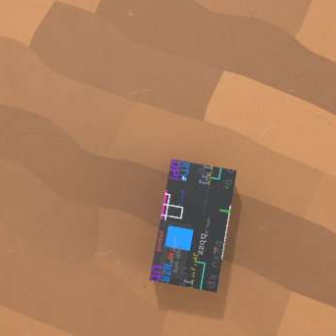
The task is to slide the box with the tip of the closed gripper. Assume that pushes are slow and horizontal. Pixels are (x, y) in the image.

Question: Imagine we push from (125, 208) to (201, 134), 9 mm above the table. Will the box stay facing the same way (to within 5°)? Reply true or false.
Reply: false
